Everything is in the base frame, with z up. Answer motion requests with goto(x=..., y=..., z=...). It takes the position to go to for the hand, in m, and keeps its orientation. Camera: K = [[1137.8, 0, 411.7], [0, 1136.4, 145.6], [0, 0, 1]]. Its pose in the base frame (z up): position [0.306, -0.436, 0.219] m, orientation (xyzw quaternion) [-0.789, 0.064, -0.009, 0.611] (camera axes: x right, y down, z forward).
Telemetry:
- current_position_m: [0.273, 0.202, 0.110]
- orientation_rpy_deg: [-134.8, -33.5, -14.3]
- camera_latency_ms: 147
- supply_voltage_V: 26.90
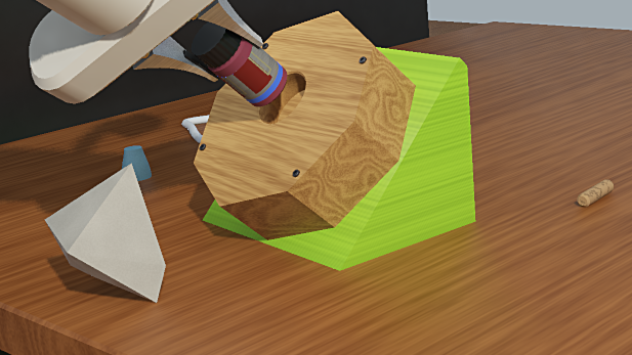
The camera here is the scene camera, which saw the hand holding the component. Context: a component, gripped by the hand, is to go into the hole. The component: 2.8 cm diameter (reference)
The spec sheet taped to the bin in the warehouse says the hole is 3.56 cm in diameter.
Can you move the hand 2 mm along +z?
goto(x=0.273, y=0.202, z=0.112)
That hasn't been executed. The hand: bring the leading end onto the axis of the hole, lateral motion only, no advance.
goto(x=0.272, y=0.203, z=0.110)
